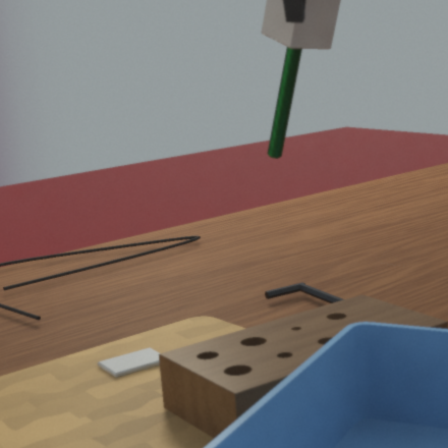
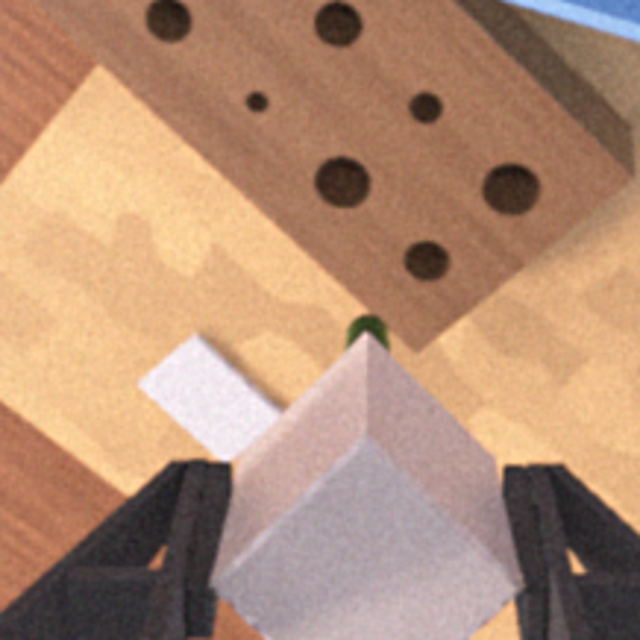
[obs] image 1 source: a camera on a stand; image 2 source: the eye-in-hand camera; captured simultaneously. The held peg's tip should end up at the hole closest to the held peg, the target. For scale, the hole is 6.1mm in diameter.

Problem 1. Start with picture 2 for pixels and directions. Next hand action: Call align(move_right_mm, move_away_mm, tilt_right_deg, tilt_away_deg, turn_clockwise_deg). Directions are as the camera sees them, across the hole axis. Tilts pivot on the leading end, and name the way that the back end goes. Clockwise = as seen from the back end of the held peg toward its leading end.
align(0.1, 0.8, -4, 17, 0)
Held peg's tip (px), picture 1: [274, 156]
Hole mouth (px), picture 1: [284, 355]
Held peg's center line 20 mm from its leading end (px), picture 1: [284, 103]
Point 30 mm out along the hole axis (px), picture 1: [279, 279]
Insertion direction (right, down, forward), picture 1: [0.05, 0.97, 0.24]
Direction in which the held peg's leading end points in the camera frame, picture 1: [-0.20, 0.90, 0.39]
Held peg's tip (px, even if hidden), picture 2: [367, 333]
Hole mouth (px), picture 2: [426, 108]
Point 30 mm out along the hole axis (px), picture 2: [407, 182]
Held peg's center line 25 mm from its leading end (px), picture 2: [367, 397]
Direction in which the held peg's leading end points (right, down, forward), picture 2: [0.02, -0.11, 0.99]
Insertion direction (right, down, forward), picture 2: [0.15, -0.36, 0.92]
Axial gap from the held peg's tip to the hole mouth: 76 mm
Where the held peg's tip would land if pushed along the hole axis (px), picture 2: [426, 104]
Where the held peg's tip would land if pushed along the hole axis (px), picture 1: [286, 355]

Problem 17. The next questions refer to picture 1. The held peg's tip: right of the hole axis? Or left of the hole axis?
Right

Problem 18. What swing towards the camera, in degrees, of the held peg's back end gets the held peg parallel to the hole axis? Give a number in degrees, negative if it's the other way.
-11

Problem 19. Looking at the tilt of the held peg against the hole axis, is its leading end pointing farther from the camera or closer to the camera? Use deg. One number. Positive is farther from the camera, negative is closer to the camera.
11
